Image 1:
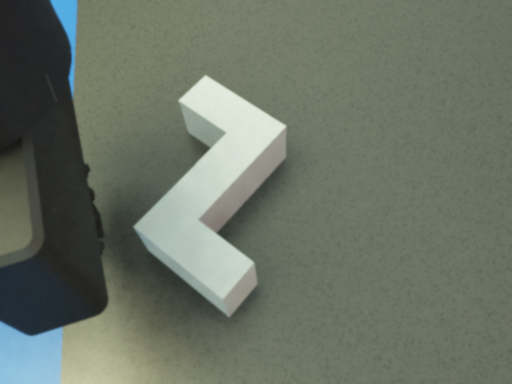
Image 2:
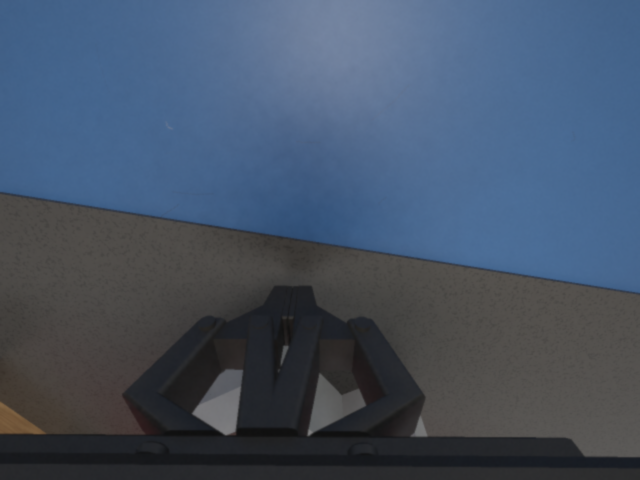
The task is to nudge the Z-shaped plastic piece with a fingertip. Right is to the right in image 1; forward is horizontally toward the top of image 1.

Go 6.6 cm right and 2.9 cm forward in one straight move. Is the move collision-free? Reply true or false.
false
